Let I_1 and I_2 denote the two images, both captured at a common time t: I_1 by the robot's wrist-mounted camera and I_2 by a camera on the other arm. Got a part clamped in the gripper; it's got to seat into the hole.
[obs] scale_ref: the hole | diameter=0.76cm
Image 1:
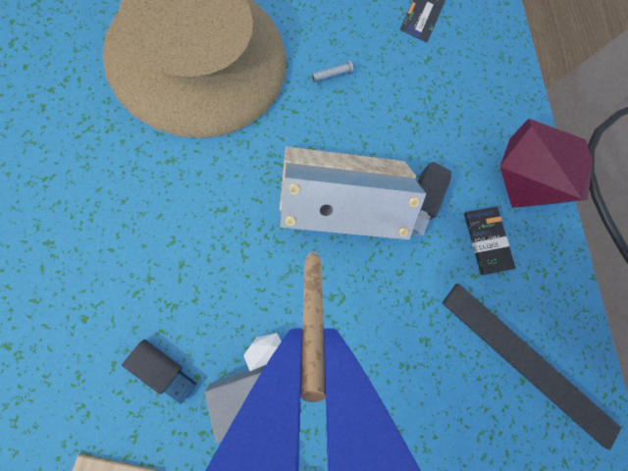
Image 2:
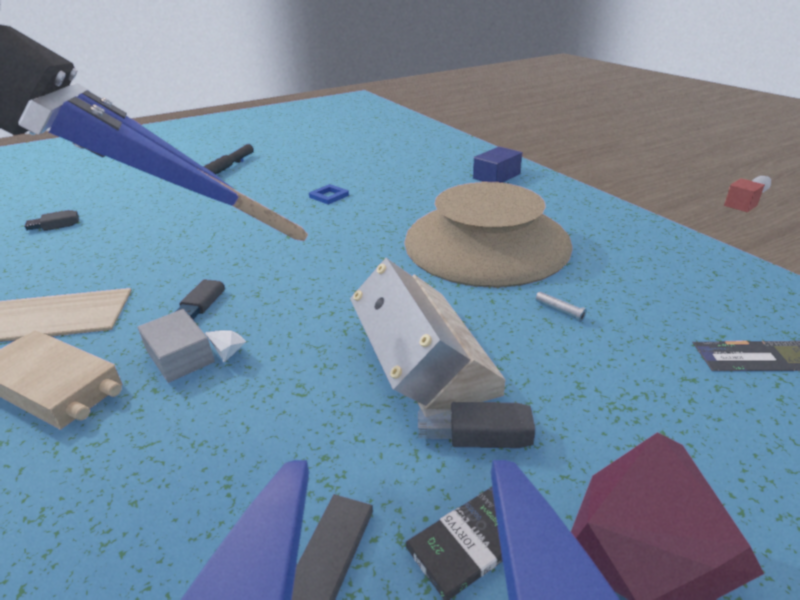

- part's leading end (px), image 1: [313, 255]
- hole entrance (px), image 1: [326, 210]
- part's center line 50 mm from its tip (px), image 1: [313, 369]
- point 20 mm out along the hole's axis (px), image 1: [329, 229]
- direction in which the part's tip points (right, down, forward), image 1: [0.00, -0.62, 0.79]
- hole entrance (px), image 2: [379, 303]
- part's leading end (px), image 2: [305, 237]
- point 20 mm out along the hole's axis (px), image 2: [350, 285]
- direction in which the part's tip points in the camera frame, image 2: [0.75, 0.40, 0.52]
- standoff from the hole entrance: 50 mm
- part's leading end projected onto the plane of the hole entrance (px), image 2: [379, 286]
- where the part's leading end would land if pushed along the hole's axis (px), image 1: [309, 200]
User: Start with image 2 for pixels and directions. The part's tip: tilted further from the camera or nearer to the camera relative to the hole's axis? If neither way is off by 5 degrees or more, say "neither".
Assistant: neither
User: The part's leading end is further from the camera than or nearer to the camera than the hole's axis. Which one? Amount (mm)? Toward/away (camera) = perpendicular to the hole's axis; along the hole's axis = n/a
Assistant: further, 9 mm
